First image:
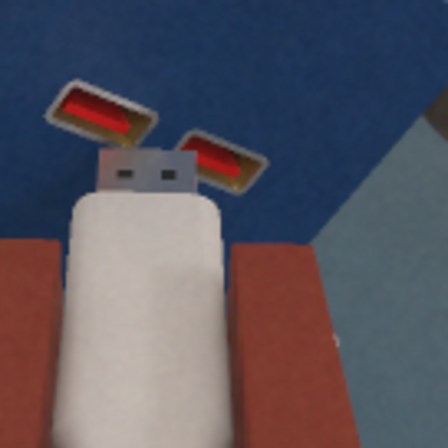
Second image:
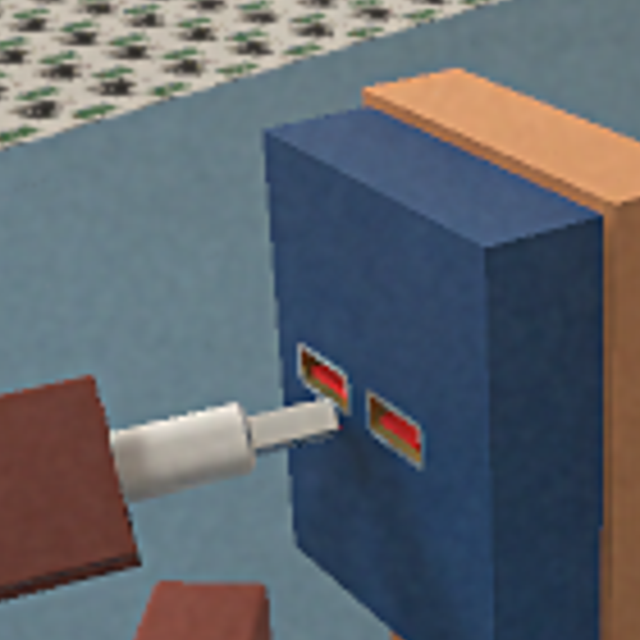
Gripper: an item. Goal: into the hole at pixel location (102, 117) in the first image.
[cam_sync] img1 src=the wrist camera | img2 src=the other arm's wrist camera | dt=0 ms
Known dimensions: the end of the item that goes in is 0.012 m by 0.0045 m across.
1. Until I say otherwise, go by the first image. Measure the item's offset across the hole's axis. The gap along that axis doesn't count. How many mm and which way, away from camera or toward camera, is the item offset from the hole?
7 mm away from the camera.
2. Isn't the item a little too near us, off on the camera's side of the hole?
No
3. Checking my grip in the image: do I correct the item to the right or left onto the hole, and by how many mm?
Left, 2 mm
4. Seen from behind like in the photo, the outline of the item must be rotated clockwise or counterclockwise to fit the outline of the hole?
clockwise
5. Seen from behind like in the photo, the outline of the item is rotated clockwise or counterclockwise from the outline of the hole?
counterclockwise
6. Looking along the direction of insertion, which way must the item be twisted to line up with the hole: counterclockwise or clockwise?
clockwise
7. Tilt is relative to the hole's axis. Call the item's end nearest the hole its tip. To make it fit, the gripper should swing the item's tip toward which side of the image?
Left
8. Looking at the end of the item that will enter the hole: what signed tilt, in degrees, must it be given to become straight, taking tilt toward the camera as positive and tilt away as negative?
12°
